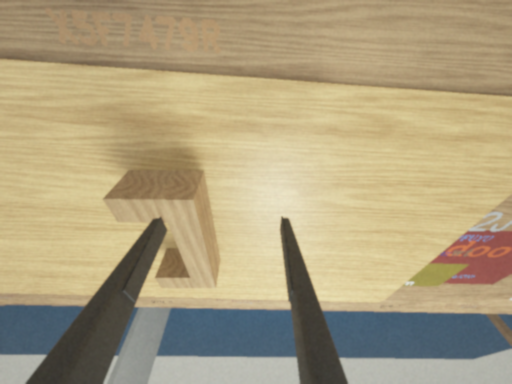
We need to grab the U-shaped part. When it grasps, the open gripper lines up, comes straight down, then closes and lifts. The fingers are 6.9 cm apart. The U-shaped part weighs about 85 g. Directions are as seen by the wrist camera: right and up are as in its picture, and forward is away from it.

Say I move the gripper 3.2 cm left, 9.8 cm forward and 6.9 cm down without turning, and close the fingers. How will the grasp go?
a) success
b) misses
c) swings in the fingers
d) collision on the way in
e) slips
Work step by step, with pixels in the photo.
Open fingertips: [177, 270] and [239, 270]
Their height above the table: 1.5 cm
Way in: a finger hits the U-shaped part at [172, 287].
Answer: d
